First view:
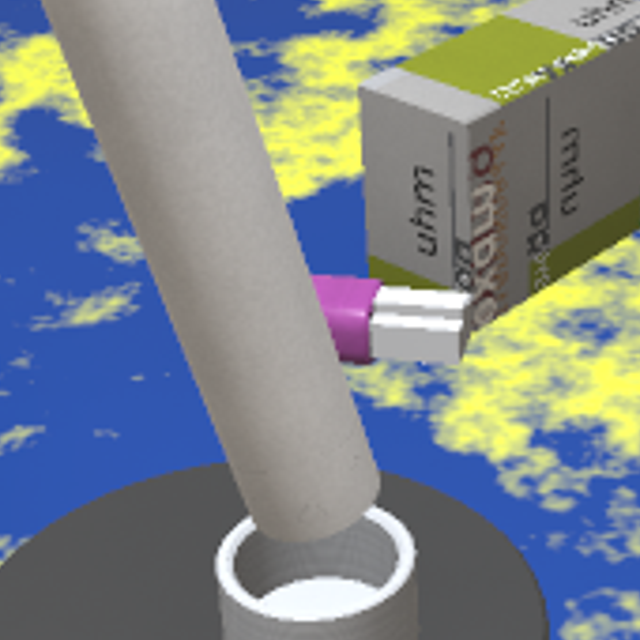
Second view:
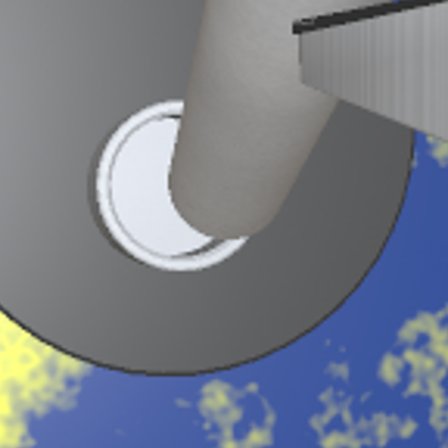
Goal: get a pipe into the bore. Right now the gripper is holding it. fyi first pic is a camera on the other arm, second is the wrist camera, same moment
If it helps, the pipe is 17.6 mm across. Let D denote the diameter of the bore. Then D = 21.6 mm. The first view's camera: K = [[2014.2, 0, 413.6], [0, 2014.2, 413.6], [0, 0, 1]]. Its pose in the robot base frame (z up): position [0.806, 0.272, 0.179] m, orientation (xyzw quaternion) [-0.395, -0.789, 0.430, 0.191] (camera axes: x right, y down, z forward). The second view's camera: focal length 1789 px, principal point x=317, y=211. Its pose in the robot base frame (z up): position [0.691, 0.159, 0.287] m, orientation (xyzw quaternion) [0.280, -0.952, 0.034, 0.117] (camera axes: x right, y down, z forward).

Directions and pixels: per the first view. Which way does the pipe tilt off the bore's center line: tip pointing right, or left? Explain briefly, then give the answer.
Tip at x=314, y=494
50 mm back along its center line: x=196, y=180
If it were straight, that would be at x=286, y=149
The difference has a component of 92.2 px left
At about 8.64 px/mm, that's 92.2 / 8.64 = 10.7 mm
Its tail end leans asin(10.7 / 50) = 12° that way, so its tip points right
Final answer: right

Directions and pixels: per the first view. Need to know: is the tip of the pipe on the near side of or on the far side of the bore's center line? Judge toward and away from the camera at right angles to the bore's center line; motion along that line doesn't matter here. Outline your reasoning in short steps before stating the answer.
Tip at x=314, y=494, bore at x=315, y=554
Gap along the axis ≈ 5.3 mm
Pushed straight in, it lands at x=317, y=527
Its miss has a component of 26.9 px to the far side
Scale that way ≈ 4.63 px/mm
Offset = 26.9 / 4.63 = 5.8 mm
Final answer: far side

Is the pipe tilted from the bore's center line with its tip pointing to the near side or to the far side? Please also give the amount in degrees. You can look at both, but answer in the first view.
far side, 4 deg
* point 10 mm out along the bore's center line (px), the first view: x=310, y=491
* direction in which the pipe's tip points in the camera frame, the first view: [0.24, 0.75, 0.62]
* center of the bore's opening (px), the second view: x=182, y=185
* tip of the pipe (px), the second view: x=227, y=181
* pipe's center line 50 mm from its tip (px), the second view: x=259, y=94
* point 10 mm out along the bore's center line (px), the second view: x=194, y=184
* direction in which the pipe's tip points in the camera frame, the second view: [-0.13, 0.20, 0.97]
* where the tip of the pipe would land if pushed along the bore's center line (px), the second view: x=220, y=182

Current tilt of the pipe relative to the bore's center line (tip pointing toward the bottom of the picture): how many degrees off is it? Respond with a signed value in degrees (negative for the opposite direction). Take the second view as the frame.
11

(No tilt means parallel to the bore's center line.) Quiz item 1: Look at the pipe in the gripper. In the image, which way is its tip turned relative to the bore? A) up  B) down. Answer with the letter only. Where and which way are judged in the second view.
B

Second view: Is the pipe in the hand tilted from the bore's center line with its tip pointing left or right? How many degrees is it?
right, 6 deg

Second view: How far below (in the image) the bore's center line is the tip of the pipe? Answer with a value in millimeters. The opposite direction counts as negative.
-0.5
